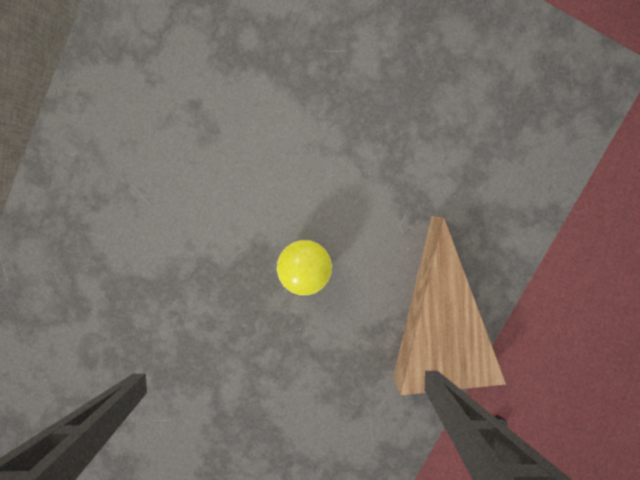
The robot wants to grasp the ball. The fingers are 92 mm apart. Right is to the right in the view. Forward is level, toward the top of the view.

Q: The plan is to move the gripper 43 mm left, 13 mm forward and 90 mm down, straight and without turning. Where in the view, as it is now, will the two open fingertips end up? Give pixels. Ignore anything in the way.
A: [150, 278] and [304, 277]

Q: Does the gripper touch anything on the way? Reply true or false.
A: true
